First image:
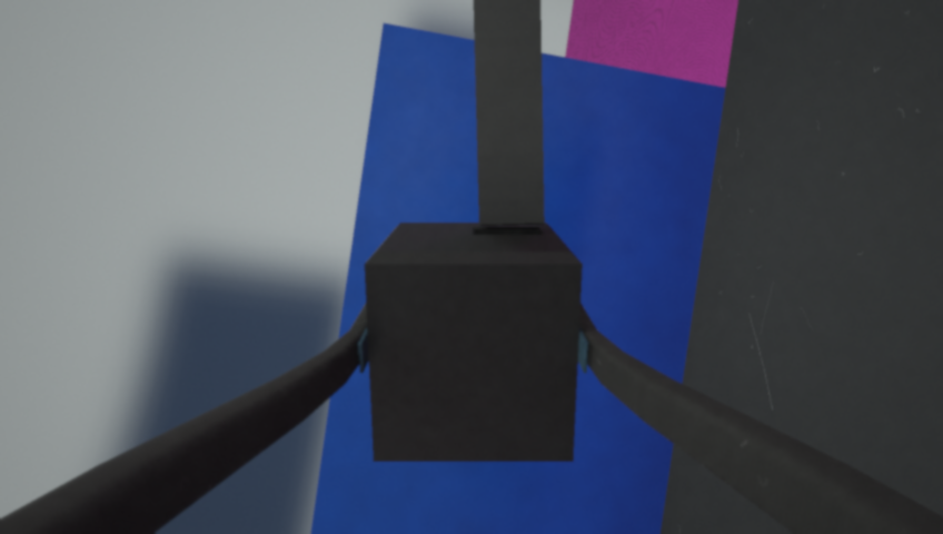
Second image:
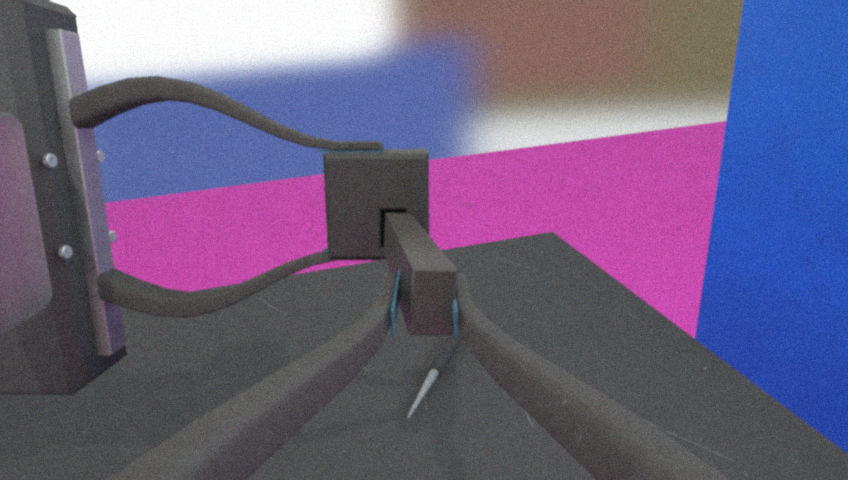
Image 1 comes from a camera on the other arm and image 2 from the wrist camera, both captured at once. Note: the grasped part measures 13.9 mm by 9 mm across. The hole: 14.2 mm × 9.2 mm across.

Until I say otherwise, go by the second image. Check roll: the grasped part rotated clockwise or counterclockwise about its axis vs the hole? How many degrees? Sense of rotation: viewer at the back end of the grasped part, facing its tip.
4° clockwise
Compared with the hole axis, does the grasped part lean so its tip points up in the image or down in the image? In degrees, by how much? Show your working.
Tip at (397, 232)
50 mm back along its center line: (415, 268)
If it were straight, that would be at (385, 274)
The difference has a component of 5.1 px up in the image
At about 3.77 px/mm, that's 5.1 / 3.77 = 1.4 mm
Its back end leans asin(1.4 / 50) = 2° that way, so its tip points down in the image
Final answer: 2° down
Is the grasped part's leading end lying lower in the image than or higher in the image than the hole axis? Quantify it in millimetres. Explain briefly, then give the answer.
Tip at (397, 232), hole at (393, 229)
Gap along the axis ≈ 1.0 mm
Pushed straight in, it lands at (397, 232)
Its miss has a component of 2.9 px down in the image
Scale that way ≈ 2.74 px/mm
Offset = 2.9 / 2.74 = 1.1 mm
Final answer: 1.1 mm lower
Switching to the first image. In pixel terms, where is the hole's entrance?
(507, 230)
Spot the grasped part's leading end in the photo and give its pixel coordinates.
(511, 224)
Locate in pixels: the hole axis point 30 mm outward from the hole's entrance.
(509, 87)
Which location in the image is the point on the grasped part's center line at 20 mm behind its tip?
(509, 133)
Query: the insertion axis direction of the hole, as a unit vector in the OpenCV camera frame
[0.00, 0.97, 0.22]
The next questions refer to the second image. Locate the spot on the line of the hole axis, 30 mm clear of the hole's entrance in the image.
(386, 250)
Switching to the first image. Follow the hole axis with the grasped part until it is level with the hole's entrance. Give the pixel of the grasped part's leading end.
(511, 229)
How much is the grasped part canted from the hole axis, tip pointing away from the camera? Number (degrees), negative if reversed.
-9
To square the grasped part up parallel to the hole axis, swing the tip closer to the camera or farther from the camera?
farther
